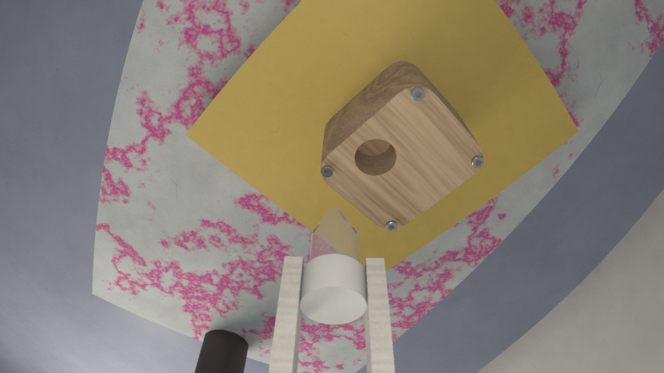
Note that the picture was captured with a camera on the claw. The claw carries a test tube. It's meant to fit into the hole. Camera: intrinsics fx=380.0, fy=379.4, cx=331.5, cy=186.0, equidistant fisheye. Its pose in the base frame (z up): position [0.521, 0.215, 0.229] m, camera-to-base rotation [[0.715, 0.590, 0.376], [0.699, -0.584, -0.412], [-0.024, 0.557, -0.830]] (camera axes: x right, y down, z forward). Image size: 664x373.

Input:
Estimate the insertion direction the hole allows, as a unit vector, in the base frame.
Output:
[0.00, 0.00, -1.00]

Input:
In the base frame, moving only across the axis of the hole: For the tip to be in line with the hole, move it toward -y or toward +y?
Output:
+y

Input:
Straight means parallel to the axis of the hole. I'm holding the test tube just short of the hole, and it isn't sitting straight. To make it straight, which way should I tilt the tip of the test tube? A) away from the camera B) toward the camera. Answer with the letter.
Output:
A

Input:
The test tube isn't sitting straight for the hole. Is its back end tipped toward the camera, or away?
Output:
Away

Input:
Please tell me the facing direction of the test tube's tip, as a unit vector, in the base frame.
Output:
[-0.04, 0.03, -1.00]

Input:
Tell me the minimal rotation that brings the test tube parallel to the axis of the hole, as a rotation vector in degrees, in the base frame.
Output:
[-2, -2, 0]

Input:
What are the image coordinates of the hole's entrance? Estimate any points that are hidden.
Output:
(375, 157)

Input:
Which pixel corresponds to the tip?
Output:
(335, 210)

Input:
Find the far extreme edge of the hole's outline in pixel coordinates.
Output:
(376, 175)

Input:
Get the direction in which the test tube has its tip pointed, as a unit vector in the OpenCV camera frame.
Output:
[0.02, -0.60, 0.80]

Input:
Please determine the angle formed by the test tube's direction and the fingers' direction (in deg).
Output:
0

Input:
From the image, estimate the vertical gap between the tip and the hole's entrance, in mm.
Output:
38.7

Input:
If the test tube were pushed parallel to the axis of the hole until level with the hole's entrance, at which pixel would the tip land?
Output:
(336, 159)
